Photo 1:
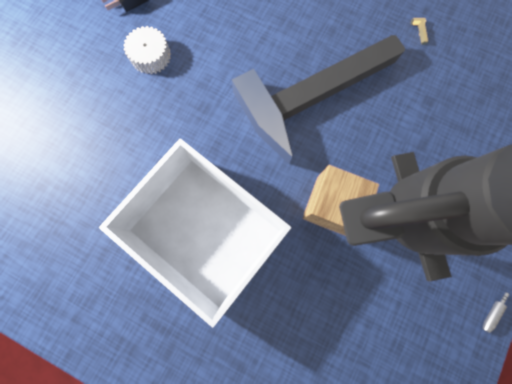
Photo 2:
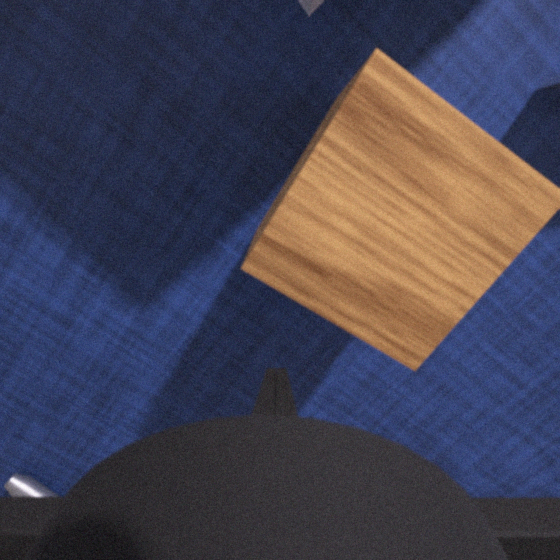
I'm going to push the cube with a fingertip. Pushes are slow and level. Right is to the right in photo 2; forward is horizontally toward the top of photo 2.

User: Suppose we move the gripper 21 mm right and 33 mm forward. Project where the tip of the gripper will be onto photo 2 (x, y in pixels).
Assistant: (356, 266)

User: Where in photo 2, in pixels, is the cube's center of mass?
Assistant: (370, 216)

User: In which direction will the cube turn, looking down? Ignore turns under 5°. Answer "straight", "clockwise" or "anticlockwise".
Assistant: straight
